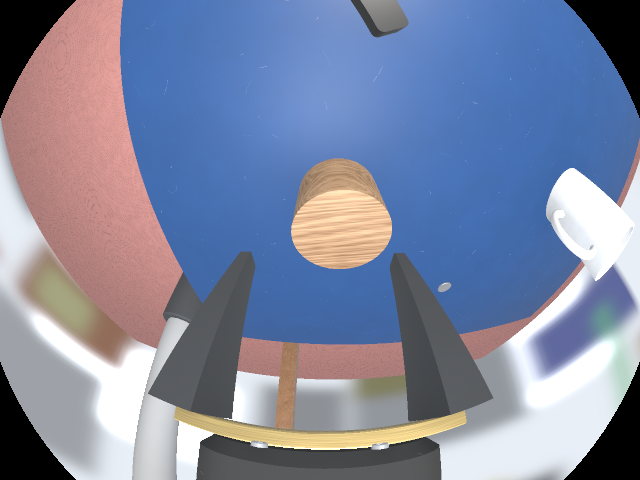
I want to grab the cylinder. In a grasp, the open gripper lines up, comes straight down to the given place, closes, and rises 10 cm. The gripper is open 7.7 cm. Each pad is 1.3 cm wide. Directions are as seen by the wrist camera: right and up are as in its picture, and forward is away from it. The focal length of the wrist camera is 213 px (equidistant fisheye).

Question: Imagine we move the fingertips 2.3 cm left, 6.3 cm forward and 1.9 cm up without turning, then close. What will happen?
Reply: A finger hits the cylinder on the way in.

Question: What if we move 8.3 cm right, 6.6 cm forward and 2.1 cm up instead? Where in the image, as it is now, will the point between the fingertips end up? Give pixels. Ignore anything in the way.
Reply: (413, 228)

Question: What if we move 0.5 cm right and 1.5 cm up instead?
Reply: (332, 232)

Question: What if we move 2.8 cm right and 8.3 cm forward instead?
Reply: (351, 251)

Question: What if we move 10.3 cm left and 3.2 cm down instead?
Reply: (168, 303)
